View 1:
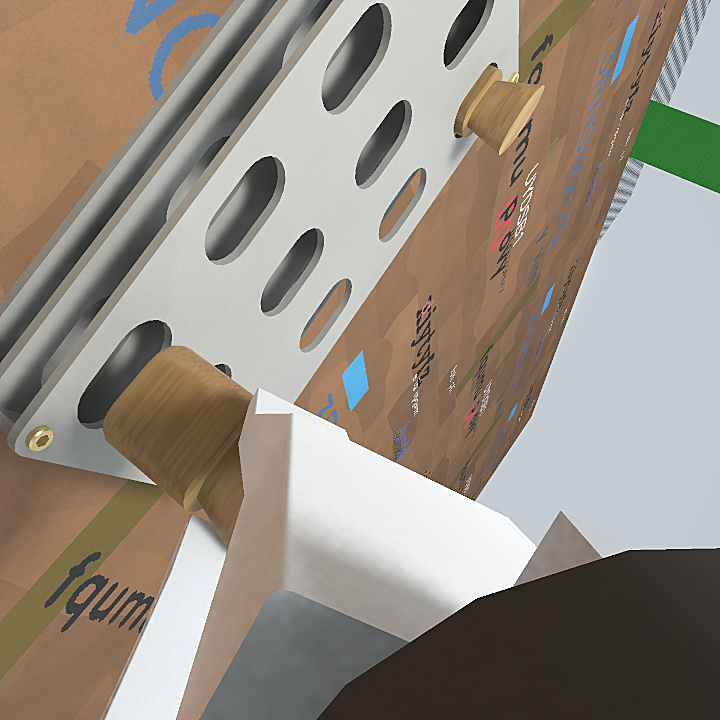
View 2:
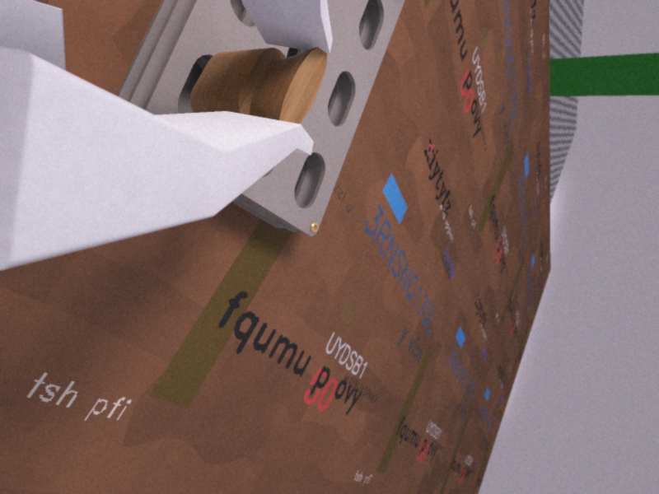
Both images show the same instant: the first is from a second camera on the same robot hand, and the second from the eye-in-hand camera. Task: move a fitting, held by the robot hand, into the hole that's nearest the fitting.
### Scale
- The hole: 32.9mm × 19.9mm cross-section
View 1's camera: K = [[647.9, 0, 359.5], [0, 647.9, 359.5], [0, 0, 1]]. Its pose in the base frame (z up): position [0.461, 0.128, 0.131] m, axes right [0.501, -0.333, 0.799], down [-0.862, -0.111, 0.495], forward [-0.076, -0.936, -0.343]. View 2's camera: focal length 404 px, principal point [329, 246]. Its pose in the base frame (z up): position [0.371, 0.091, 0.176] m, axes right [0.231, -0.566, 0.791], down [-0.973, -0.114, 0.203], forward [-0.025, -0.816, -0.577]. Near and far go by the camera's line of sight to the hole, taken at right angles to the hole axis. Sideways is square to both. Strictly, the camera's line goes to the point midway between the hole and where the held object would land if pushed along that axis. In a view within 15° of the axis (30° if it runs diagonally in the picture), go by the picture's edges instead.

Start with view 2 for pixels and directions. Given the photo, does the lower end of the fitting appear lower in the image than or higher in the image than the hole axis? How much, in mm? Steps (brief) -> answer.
Tip at [215, 89], hole at [205, 95]
Gap along the axis ≈ 10.4 mm
Pushed straight in, it lands at [199, 90]
Its miss has a component of 5.2 px toward the top of the picture
Scale that way ≈ 2.66 px/mm
Offset = 5.2 / 2.66 = 2.0 mm
Answer: 2.0 mm higher

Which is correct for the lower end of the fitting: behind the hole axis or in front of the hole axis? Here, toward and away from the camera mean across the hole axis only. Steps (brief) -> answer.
View 2: tip at [215, 89], hole at [205, 95]
View 1: tip at [147, 392], hole at [126, 374]
Let g be the gap along the axis, d the offset away from view 2's camera, and s the offset downward in view 2
s ≈ -2.0 mm
In view 2 it looks 3.9 mm out along the axis: 0.59 g + 0.81 d + 0.01 s = 3.9
In view 1 it looks 0.5 mm across the axis (down is positive): -0.69 d + 0.73 s = 0.5
Solving: g = 10.5 mm, d = -2.8 mm
Answer: in front

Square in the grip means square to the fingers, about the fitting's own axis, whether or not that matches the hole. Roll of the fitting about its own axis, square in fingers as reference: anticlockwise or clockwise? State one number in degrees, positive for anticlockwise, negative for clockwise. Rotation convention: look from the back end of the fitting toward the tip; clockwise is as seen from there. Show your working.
Across its tip, its midline runs from [198, 119] to [232, 60]
Square in the fingers, that would run from [209, 125] to [222, 52]
So it's rolled about 21° clockwise
Answer: -21

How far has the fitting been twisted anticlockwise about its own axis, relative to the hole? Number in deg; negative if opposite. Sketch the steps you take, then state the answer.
Across its tip, its midline runs from [198, 119] to [232, 60]
Matched to the hole, that would run from [201, 121] to [230, 58]
So it's rolled about 5° clockwise
Answer: -5

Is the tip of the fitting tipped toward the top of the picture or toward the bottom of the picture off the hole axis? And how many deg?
1 degree up
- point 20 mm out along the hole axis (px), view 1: [181, 415]
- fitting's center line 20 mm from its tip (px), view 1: [204, 438]
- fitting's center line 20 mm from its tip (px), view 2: [250, 89]
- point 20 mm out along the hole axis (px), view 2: [238, 94]
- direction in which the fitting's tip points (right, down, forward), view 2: [-0.78, -0.23, 0.58]
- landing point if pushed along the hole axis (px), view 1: [119, 371]

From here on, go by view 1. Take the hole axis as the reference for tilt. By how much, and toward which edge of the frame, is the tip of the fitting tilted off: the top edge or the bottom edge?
2° toward the top edge

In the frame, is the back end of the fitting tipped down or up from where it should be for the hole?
down
